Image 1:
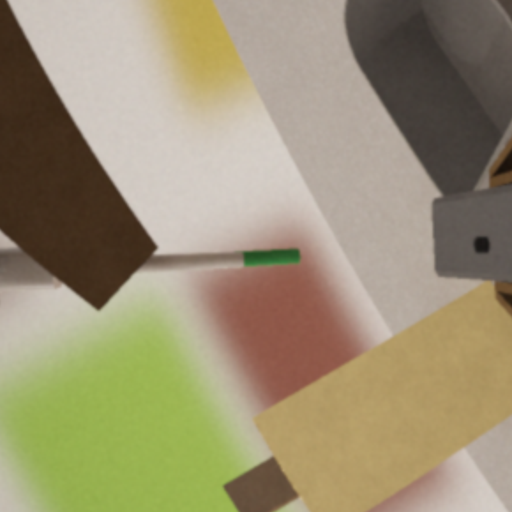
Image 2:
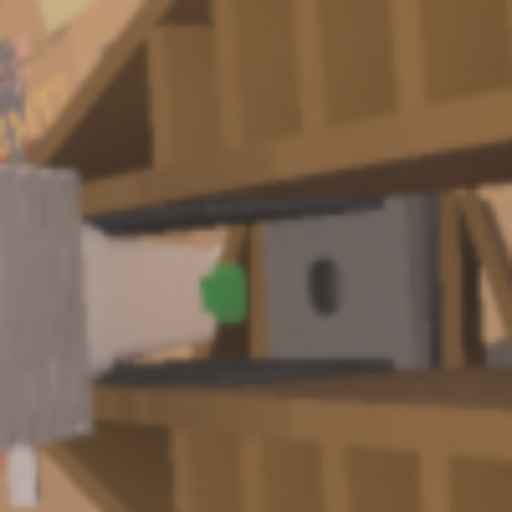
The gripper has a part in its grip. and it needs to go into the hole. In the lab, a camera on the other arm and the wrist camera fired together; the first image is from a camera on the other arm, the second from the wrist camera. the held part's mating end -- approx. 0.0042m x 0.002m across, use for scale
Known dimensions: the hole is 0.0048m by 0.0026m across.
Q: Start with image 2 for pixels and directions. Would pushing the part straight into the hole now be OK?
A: Yes. It's lined up and straight, so guide it straight in.
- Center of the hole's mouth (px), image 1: (481, 245)
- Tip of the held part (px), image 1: (297, 255)
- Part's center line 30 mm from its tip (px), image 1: (71, 266)
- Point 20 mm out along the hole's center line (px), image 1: (354, 252)
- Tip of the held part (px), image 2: (232, 292)
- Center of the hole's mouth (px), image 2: (324, 287)
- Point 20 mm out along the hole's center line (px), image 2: (262, 290)
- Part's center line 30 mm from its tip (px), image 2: (78, 302)
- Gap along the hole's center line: 28 mm
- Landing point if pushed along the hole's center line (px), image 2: (324, 287)
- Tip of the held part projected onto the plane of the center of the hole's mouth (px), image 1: (481, 245)
